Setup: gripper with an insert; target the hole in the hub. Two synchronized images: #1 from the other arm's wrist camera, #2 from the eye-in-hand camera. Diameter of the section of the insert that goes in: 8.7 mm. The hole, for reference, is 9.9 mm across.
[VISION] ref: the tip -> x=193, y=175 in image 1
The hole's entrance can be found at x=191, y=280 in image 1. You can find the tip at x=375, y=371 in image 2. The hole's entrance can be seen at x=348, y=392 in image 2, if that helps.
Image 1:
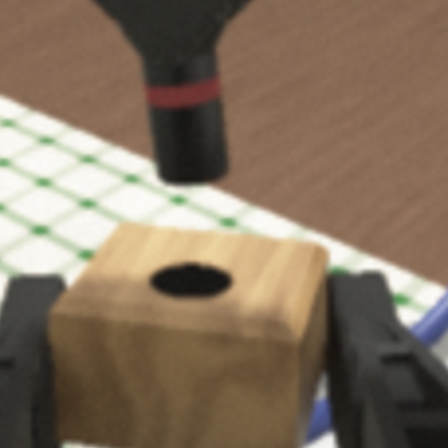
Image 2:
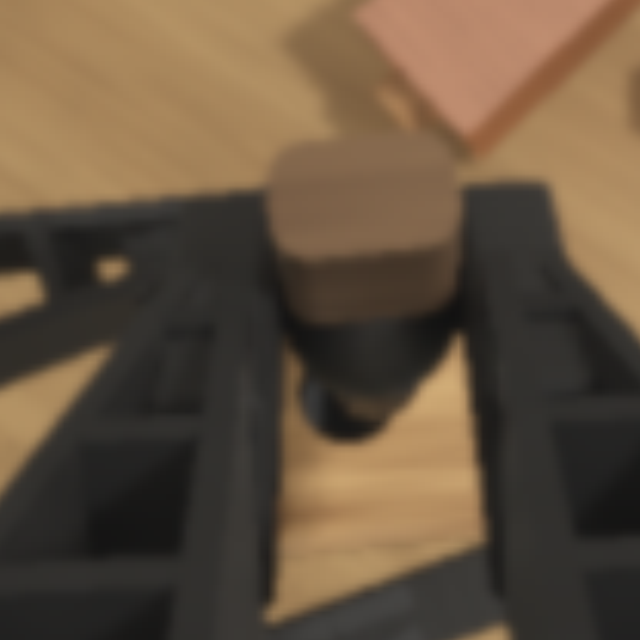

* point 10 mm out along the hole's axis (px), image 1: x=191, y=199
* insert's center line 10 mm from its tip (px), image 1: x=183, y=91
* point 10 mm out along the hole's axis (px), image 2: x=345, y=381
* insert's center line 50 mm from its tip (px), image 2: x=363, y=196
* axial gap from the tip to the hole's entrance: 0.012 m
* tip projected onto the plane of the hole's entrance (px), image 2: x=376, y=384
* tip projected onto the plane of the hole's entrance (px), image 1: x=193, y=269

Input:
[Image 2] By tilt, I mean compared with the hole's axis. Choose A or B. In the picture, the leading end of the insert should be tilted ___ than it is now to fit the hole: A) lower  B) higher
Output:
B

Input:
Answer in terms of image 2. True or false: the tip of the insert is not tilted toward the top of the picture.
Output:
True

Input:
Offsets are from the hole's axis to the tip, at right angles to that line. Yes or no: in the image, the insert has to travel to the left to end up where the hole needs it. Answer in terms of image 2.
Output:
Yes

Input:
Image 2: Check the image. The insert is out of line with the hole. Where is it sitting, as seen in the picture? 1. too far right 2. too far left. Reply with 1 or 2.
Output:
1
